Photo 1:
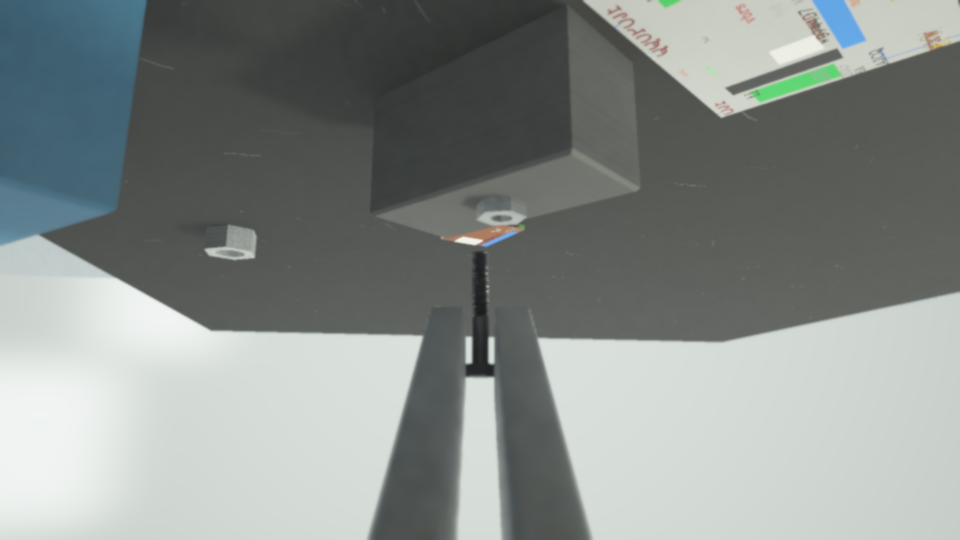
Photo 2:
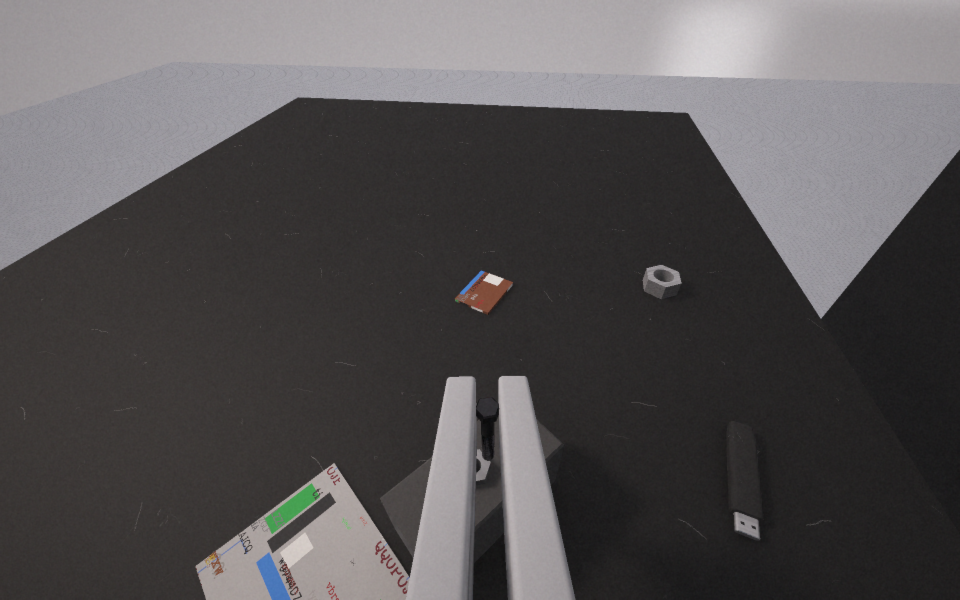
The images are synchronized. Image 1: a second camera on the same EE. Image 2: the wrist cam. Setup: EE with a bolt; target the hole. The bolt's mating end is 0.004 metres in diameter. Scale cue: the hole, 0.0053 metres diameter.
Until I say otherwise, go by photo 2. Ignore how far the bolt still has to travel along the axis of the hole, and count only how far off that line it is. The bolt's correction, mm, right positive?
-5 mm
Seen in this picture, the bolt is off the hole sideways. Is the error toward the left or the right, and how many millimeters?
Toward the right, 5 mm
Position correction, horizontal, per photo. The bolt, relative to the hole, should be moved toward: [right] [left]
Left
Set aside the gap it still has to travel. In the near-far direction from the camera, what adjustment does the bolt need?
Move it farther from the camera.
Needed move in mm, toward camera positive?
-1 mm
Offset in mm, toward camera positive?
1 mm
